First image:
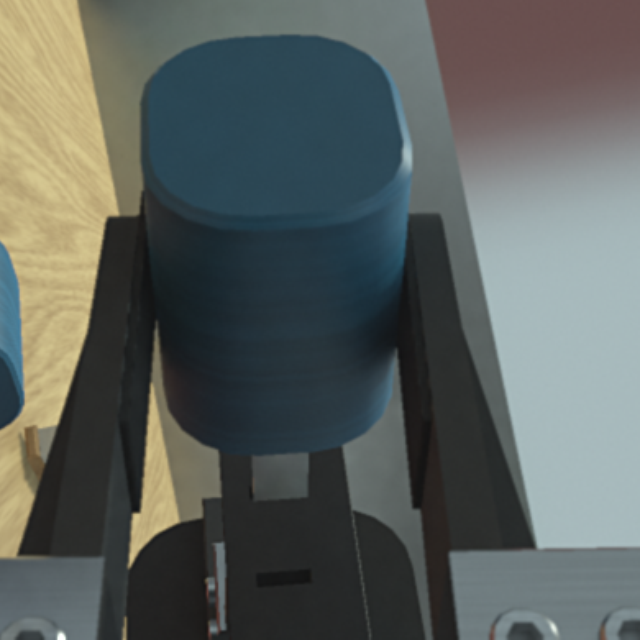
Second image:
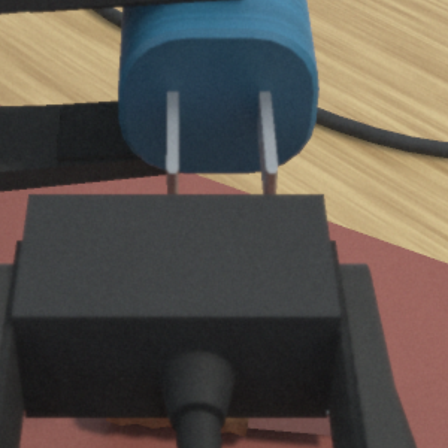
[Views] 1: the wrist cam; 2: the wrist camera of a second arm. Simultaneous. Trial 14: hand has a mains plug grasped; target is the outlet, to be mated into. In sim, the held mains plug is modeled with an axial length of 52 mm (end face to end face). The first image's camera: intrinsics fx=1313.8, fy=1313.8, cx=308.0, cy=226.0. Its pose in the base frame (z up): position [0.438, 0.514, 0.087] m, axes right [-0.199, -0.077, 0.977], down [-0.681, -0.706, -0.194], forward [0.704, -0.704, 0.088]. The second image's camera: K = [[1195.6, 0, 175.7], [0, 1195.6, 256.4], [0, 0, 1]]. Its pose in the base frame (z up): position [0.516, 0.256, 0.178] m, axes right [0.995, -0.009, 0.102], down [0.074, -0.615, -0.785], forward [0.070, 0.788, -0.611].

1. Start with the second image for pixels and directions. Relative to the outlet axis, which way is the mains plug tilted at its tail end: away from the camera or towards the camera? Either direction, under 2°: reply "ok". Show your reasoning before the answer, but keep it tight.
Tip at (221, 189)
30 mm back along its center line: (216, 58)
If it were straight, that would be at (216, 59)
The difference has a component of 0.3 px towards the camera
At about 5.72 px/mm, that's 0.3 / 5.72 = 0.1 mm
Its tail end leans asin(0.1 / 30) = 0° that way
Answer: ok
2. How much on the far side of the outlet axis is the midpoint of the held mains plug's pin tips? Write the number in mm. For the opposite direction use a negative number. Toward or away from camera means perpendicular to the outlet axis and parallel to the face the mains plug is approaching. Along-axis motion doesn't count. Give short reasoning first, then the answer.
The second image: tip at (221, 189), outlet at (194, 253)
The first image: tip at (275, 451), outlet at (279, 533)
Let g be the gap along the axis, d the offset away from the second image's camera, and s the offset to the right in the second image
s ≈ 3.6 mm
In the second image it looks 8.1 mm out along the axis: 0.68 g - 0.73 d + 0.01 s = 8.1
In the first image it looks -0.4 mm across the axis (right is positive): -1.0 d - 0.04 s = -0.4
Solving: g = 12.1 mm, d = 0.3 mm
Answer: +0.3
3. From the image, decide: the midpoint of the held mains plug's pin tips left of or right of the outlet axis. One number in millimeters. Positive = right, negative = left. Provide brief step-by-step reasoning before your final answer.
Tip at (221, 189), outlet at (194, 253)
Gap along the axis ≈ 12.1 mm
Pushed straight in, it lands at (224, 254)
Its miss has a component of 29.9 px right
Scale that way ≈ 8.22 px/mm
Offset = 29.9 / 8.22 = 3.6 mm
Answer: +3.6
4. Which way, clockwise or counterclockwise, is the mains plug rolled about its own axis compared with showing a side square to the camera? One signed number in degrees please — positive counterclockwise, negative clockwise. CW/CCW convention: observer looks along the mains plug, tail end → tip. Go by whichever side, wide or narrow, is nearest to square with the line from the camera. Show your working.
Across its tip, its midline runs from (166, 189) to (276, 189)
Square to the camera, that would run from (167, 192) to (276, 187)
So it's rolled about 3° counterclockwise
Answer: +3
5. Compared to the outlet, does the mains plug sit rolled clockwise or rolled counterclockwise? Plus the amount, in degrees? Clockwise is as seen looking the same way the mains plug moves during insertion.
0°
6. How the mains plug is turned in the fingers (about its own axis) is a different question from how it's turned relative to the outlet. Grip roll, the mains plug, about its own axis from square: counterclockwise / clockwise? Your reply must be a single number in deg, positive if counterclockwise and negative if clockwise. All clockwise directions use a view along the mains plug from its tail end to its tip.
+4
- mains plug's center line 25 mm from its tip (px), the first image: (274, 311)
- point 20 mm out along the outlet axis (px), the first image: (279, 436)
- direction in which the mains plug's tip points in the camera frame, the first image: [-0.01, 0.72, 0.69]
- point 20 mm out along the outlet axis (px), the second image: (193, 151)
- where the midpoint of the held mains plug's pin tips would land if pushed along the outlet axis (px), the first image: (276, 508)
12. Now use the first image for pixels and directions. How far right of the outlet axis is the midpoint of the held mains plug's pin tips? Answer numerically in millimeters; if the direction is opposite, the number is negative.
-0.4
